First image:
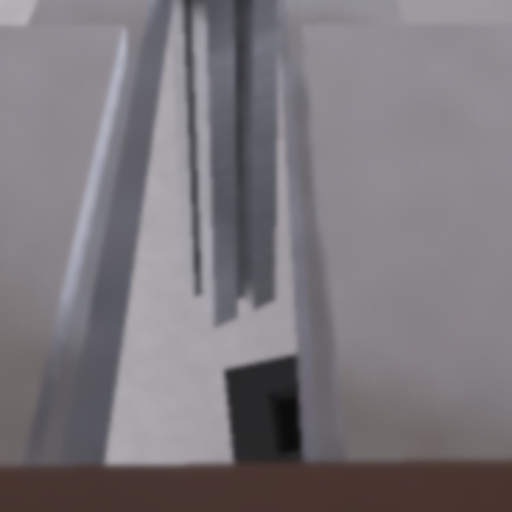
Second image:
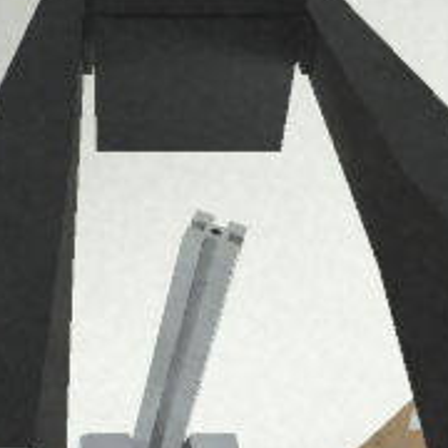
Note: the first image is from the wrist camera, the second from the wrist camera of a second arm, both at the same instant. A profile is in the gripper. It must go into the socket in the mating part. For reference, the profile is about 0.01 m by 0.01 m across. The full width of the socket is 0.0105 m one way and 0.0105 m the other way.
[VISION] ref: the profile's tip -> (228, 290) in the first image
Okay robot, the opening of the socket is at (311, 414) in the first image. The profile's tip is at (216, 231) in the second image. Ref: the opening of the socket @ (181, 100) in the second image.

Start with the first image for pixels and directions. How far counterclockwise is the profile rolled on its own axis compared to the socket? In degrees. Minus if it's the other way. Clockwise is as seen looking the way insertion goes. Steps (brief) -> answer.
Across its tip, its midline runs from (198, 303) to (258, 277)
Matched to the socket, that would run from (195, 293) to (262, 287)
So it's rolled about 23° counterclockwise
=> 23

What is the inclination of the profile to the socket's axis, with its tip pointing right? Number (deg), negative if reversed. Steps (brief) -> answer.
Tip at (228, 290)
50 mm back along its center line: (224, 28)
If it were straight, that would be at (158, 5)
The difference has a component of 59.3 px right
At about 7.9 px/mm, that's 59.3 / 7.9 = 7.5 mm
Its back end leans asin(7.5 / 50) = 9° that way, so its tip points left
=> -9

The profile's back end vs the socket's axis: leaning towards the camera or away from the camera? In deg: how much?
towards, 9°

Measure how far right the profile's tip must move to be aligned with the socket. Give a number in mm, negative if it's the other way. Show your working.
Tip at (228, 290), socket at (311, 414)
Gap along the axis ≈ 28.8 mm
Pushed straight in, it lands at (261, 423)
Its miss has a component of 49.9 px left
Scale that way ≈ 6.32 px/mm
Offset = 49.9 / 6.32 = 7.9 mm
=> 7.9
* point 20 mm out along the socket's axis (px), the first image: (291, 323)
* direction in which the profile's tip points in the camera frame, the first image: [-0.01, 0.82, 0.58]
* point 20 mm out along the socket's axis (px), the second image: (174, 196)
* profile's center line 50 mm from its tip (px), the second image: (163, 423)
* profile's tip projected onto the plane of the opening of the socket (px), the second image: (231, 99)
